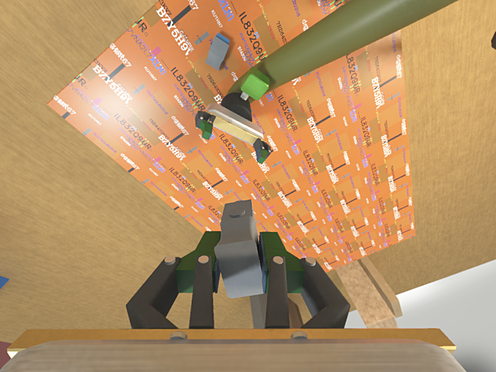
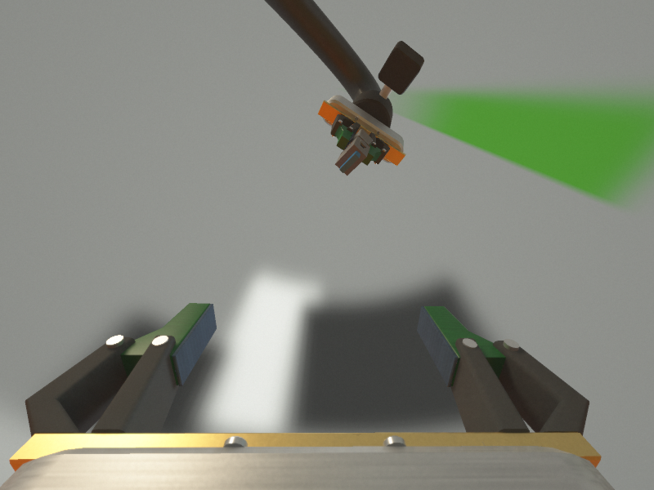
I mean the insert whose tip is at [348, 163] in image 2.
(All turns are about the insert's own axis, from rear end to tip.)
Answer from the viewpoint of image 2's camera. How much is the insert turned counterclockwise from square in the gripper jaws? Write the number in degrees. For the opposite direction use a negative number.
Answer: -12

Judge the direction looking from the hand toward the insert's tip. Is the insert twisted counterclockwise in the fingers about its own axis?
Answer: yes

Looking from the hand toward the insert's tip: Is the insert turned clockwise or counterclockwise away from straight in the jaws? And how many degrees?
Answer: counterclockwise, 12°

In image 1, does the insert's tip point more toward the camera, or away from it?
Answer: away

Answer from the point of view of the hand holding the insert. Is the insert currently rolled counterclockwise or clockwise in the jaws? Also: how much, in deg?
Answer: counterclockwise, 12°
